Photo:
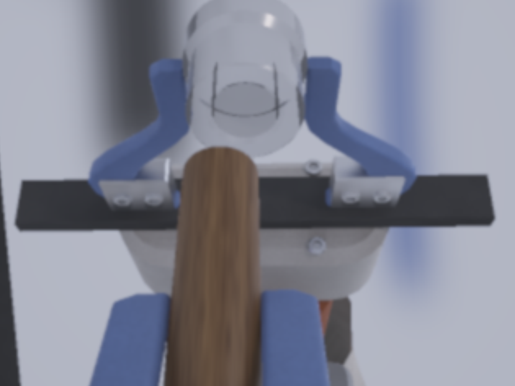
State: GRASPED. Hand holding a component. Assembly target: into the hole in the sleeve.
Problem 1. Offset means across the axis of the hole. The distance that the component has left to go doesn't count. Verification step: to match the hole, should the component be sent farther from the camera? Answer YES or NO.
YES
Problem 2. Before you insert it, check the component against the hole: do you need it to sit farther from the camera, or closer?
Farther
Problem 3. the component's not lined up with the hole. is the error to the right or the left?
to the left
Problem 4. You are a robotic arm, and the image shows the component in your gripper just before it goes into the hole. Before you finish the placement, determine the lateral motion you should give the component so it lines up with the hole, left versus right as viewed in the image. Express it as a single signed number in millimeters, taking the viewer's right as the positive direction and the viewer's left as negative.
+3.8 mm
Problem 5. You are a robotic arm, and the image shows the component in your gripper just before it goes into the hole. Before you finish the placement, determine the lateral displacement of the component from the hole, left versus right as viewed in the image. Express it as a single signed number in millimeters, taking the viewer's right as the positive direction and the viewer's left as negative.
-3.8 mm
